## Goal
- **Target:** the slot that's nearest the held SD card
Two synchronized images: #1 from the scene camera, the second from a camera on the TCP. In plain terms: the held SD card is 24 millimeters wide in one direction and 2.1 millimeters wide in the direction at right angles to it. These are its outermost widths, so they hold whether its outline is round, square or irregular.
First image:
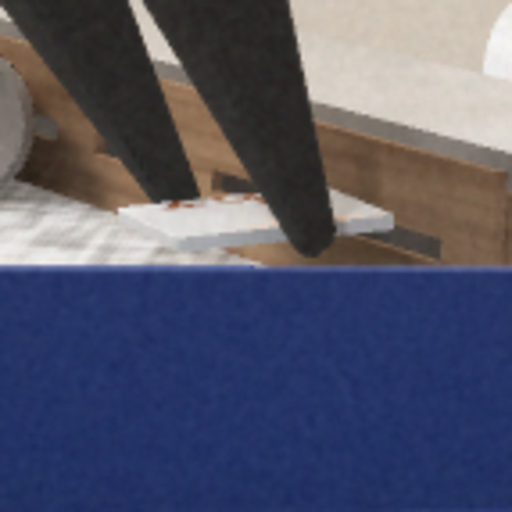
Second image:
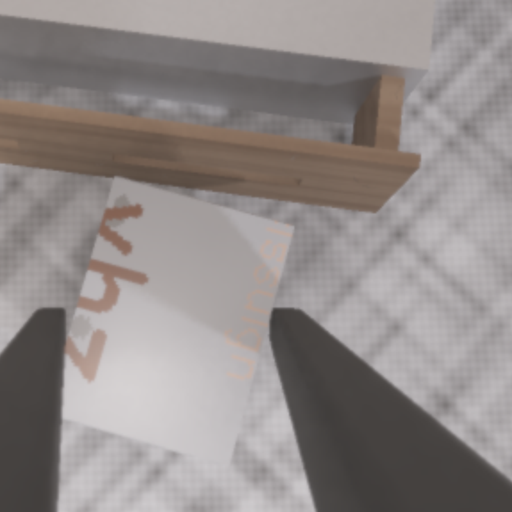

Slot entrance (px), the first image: (391,236)
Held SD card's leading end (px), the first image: (359,207)
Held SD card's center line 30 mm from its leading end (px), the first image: (160,228)
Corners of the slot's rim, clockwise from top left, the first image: (344,209), (441,239), (440,264), (343,233)
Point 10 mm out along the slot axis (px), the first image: (330,238)
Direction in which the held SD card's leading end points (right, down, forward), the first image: [0.97, -0.09, 0.24]
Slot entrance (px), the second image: (206,170)
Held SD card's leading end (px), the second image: (204,201)
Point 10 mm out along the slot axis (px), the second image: (197,241)
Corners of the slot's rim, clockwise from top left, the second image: (112,153), (303,179), (298,186), (112,161)
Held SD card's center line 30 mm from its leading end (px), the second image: (141,425)
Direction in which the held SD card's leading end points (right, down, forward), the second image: [0.28, -0.96, 0.10]
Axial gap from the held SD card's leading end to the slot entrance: 5.5 mm
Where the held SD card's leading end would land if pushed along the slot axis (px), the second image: (209,160)
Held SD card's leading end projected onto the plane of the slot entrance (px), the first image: (393,206)
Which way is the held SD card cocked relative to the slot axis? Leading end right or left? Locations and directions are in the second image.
Right
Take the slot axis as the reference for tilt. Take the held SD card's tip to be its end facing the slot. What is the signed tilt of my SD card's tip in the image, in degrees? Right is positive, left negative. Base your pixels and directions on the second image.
8°
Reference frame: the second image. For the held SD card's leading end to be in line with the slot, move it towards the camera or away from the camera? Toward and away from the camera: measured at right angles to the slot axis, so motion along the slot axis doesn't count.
Away
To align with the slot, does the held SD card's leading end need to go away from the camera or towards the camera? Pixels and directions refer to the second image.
Away
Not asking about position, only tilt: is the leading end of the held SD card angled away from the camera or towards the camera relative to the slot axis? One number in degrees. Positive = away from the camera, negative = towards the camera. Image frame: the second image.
-5
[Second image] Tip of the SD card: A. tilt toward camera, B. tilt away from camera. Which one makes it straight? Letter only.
B
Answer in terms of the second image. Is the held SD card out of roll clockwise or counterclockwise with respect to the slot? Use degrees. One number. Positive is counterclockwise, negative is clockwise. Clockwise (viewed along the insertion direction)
0
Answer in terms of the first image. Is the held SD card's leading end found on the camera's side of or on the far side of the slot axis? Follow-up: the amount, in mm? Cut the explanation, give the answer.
Camera's side, 0.8 mm
